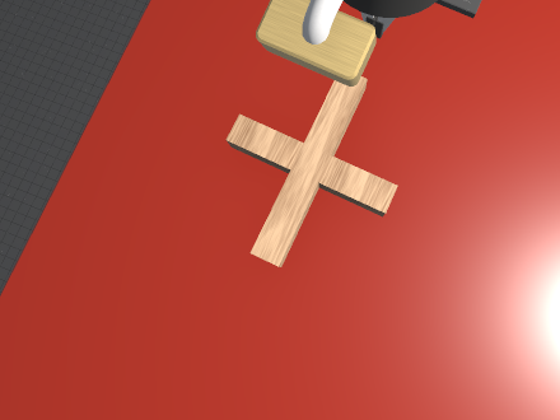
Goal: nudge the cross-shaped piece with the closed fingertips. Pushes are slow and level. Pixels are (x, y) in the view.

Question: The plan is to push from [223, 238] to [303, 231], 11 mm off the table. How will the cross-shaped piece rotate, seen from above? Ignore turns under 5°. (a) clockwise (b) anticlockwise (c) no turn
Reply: b
